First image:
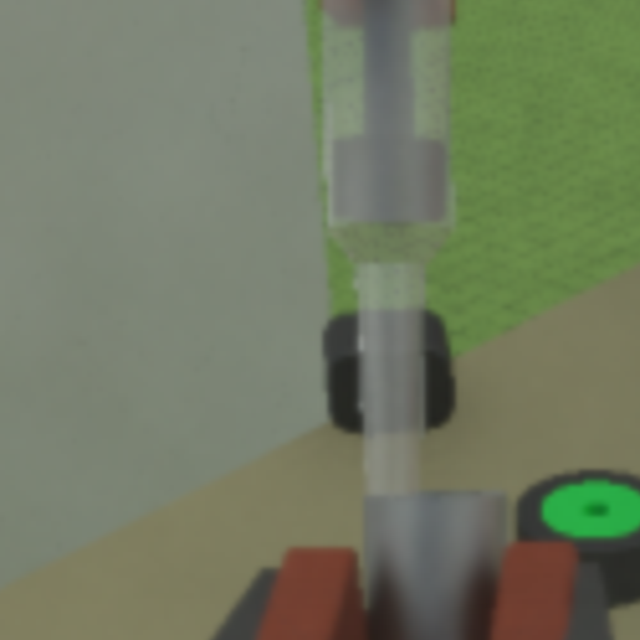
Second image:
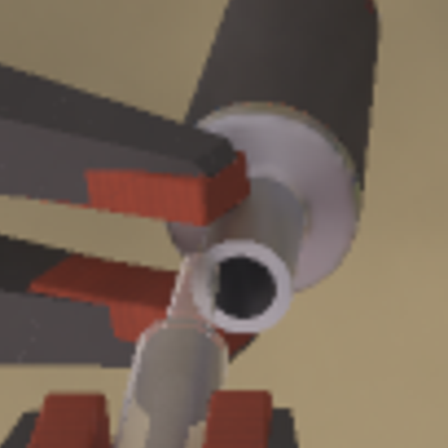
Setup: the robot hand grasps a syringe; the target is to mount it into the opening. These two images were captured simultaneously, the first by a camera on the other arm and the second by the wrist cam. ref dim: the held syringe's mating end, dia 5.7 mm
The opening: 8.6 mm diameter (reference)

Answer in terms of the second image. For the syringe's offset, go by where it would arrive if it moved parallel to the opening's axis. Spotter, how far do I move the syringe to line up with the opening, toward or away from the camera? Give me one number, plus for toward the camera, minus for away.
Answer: -1 mm

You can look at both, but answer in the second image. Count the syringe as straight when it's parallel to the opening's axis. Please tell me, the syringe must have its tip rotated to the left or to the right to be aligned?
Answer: To the right.

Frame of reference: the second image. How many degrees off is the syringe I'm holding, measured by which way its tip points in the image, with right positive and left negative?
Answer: -2°

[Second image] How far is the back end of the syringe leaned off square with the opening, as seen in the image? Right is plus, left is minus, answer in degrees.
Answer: 2°

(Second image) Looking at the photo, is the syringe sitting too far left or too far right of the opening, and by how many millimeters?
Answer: Too far left, 6 mm

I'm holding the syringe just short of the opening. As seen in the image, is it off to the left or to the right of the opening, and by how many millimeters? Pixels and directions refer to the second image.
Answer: To the left, 6 mm

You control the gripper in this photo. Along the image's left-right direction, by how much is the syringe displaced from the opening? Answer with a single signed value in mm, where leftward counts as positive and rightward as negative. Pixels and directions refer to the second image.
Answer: +6 mm
